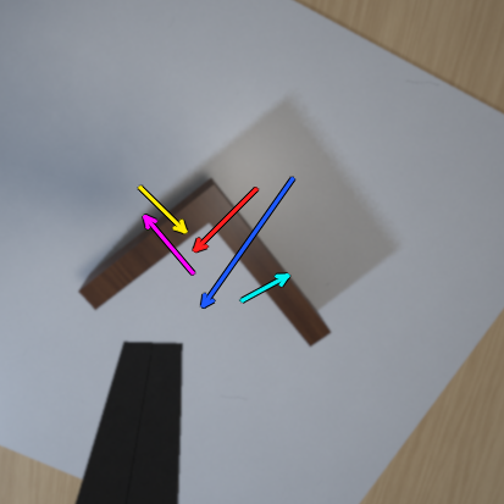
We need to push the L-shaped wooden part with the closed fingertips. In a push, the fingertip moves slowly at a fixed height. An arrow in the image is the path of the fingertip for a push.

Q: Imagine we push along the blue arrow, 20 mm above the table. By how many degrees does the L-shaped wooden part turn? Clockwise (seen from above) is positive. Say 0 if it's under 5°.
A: 38
